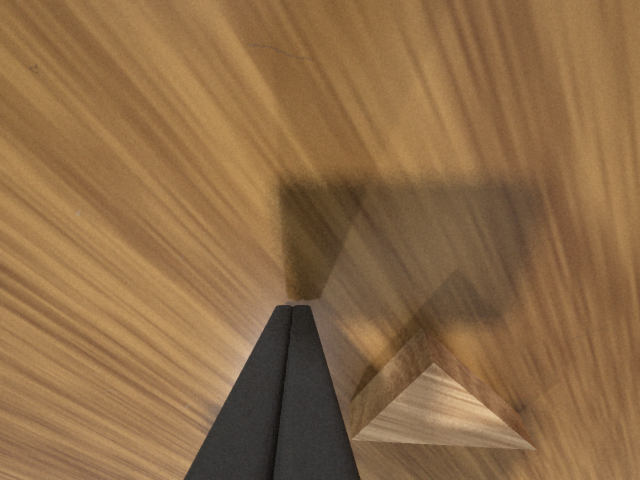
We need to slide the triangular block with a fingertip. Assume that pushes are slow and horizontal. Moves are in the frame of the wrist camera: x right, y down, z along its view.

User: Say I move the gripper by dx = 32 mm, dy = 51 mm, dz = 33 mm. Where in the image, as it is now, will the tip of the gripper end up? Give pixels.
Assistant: (386, 435)

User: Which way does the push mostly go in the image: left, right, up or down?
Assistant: down

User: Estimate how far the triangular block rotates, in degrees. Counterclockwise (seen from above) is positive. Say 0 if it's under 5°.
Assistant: 41

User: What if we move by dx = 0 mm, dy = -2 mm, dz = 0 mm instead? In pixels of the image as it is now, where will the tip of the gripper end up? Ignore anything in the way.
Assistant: (295, 315)

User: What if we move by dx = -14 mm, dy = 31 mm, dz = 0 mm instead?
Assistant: (247, 432)
